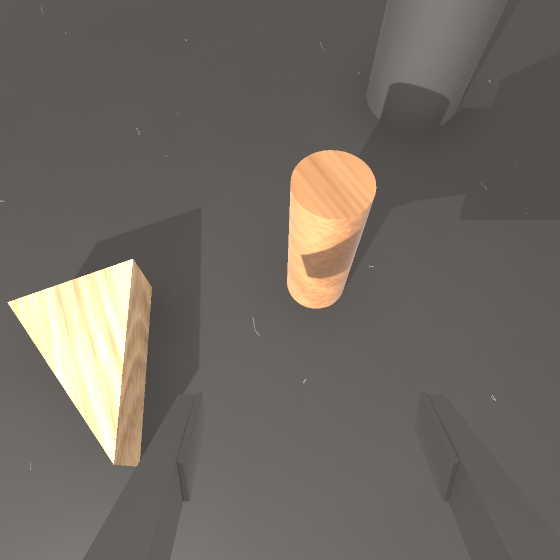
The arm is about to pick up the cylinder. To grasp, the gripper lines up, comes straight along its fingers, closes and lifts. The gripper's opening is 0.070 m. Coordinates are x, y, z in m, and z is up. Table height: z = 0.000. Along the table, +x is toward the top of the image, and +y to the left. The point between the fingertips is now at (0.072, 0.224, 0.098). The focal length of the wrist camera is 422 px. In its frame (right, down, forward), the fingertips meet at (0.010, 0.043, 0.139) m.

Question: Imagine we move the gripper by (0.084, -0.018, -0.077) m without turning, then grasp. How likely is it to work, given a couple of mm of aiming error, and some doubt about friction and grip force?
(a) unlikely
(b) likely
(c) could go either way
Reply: b
